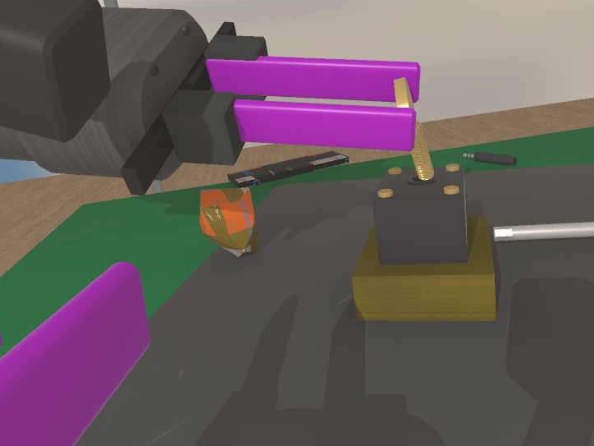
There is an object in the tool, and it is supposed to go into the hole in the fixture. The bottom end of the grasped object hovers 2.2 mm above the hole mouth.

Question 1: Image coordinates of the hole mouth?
x=421, y=178
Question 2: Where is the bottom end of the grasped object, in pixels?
x=426, y=175
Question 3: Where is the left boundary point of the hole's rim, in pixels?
x=412, y=179
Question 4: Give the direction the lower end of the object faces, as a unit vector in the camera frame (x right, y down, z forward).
[0.30, 0.70, 0.64]
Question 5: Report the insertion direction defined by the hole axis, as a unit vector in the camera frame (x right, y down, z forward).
[0.11, 0.94, 0.32]
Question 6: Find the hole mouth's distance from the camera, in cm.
25.2 cm
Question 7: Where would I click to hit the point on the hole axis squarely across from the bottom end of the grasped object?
x=421, y=173
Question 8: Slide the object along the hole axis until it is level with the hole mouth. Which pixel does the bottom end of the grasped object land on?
x=426, y=179
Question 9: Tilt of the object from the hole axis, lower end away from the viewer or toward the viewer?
away
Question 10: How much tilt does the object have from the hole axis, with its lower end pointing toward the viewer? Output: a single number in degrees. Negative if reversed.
-24
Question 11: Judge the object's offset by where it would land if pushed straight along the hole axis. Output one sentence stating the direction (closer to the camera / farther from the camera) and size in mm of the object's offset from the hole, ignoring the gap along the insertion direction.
The object is 2.8 mm closer to the camera.
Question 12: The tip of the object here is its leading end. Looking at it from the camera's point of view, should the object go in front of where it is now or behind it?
behind
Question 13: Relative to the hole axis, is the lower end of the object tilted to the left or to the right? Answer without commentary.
right
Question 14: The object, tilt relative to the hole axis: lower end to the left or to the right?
right
